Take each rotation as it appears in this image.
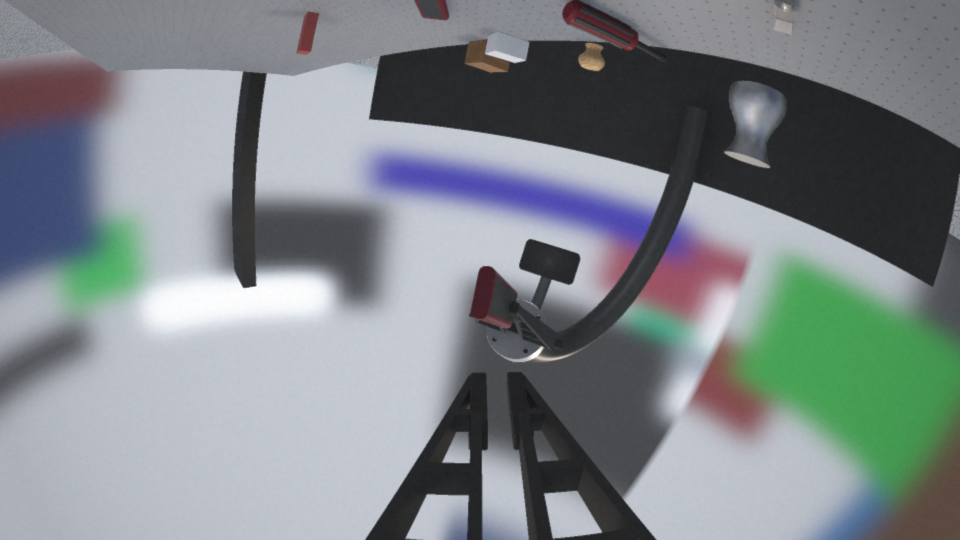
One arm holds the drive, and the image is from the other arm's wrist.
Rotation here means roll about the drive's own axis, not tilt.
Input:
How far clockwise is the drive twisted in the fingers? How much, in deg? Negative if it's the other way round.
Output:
-9
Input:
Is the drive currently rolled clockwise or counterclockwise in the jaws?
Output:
Counterclockwise
